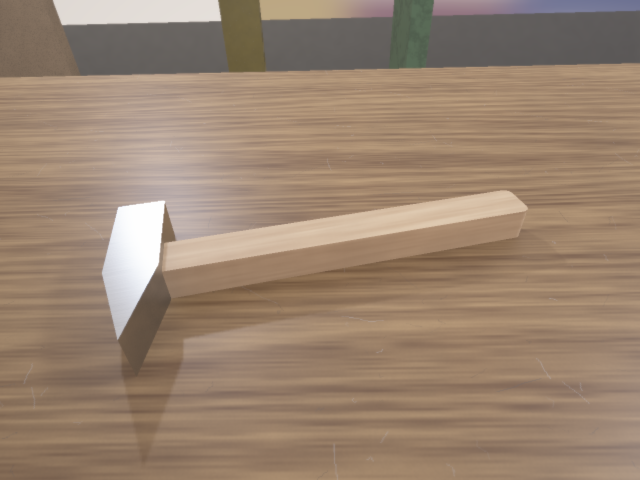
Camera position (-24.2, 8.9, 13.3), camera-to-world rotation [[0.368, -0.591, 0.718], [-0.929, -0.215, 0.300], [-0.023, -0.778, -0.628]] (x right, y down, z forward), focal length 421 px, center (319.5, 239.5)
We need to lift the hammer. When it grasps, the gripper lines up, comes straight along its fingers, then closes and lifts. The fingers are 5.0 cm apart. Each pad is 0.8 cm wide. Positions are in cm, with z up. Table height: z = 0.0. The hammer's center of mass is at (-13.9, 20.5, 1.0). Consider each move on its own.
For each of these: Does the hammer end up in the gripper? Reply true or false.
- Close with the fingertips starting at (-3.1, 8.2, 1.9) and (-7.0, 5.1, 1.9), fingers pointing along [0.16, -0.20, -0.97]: false
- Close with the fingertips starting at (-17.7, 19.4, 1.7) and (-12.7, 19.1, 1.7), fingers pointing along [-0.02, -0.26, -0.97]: false
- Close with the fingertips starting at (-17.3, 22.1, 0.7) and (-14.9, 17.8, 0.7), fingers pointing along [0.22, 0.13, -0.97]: true
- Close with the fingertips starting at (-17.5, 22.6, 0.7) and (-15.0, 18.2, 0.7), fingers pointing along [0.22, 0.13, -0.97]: true
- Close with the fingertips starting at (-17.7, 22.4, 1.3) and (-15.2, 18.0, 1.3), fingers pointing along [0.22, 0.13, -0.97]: true
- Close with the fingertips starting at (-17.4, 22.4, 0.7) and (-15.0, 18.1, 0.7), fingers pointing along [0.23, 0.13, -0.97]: true
